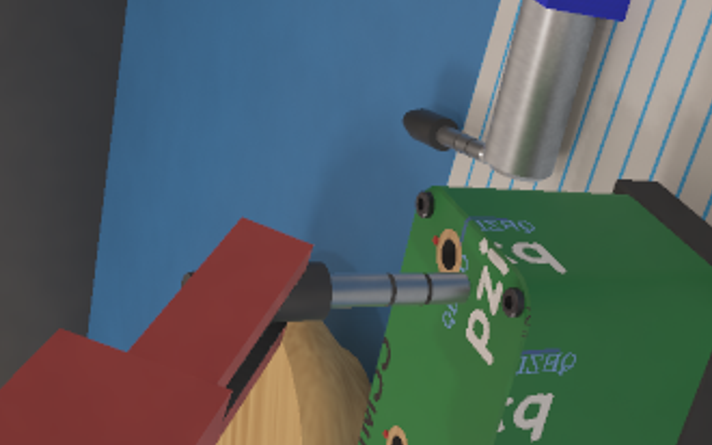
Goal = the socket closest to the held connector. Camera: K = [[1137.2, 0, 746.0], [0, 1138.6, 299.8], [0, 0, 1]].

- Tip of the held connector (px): x=466, y=288
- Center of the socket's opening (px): x=449, y=254
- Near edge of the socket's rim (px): x=456, y=254
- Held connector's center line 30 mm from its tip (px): x=320, y=291
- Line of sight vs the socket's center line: 62 degrees
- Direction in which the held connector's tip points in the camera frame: [0.73, -0.03, 0.68]
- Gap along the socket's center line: 4.1 mm
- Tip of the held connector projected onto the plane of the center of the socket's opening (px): x=484, y=287

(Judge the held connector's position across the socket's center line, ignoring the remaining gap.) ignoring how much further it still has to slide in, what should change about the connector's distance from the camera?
make it farther

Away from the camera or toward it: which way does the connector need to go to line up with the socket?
away

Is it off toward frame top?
No

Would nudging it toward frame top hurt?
No
